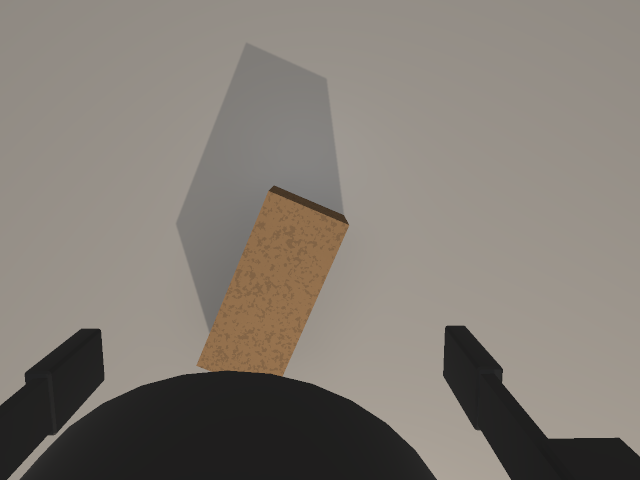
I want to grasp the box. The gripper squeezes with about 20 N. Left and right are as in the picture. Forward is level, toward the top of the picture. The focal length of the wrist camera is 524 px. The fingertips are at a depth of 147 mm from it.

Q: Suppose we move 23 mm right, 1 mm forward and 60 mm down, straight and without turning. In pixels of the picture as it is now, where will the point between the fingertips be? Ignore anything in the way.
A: (343, 292)

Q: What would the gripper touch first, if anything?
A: Nothing

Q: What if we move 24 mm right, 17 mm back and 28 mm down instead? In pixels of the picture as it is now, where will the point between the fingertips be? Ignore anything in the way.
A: (350, 368)
